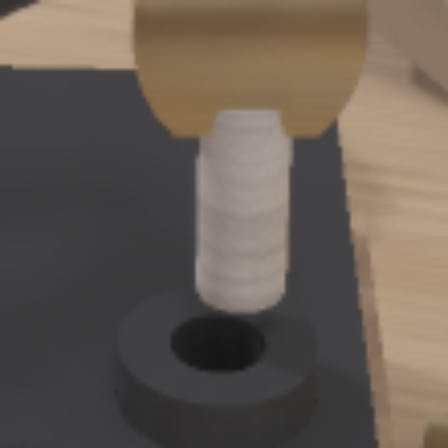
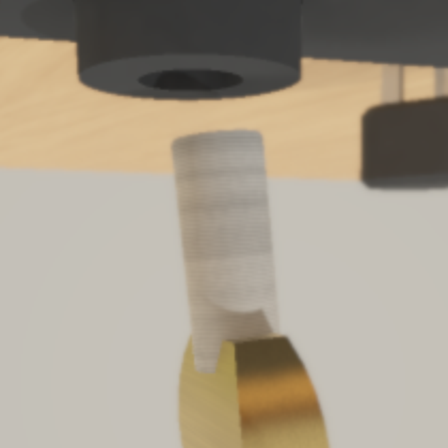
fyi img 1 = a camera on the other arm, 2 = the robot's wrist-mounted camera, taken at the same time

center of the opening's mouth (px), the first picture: (218, 343)
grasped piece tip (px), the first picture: (240, 289)
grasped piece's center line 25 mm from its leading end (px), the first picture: (247, 50)
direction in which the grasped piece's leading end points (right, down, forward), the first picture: [-0.04, 0.83, 0.55]
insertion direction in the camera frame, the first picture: [-0.07, 0.79, 0.61]
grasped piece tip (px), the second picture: (216, 137)
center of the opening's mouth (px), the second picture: (191, 80)
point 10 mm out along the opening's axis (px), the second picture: (195, 201)
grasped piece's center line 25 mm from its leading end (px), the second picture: (243, 408)
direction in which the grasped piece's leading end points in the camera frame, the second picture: [-0.09, -0.98, -0.18]
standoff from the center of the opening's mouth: 4.3 mm
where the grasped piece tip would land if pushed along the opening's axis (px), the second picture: (215, 87)
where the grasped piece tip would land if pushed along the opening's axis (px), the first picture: (238, 325)
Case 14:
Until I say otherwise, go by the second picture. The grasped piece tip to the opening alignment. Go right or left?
left
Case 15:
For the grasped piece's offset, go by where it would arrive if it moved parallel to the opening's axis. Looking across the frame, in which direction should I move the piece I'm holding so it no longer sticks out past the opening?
To the left.
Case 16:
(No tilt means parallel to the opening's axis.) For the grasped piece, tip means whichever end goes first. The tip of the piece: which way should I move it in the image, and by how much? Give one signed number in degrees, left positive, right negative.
-4°
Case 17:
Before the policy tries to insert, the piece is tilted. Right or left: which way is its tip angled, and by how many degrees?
Left, 4 degrees
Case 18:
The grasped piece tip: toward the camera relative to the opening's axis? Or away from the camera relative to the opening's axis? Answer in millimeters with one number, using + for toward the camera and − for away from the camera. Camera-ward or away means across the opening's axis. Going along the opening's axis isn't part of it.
-2.7
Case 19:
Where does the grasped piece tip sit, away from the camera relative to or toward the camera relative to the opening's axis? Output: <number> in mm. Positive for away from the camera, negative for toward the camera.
2.7
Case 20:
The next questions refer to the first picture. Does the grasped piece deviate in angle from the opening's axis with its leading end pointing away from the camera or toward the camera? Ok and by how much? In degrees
toward, 4 deg
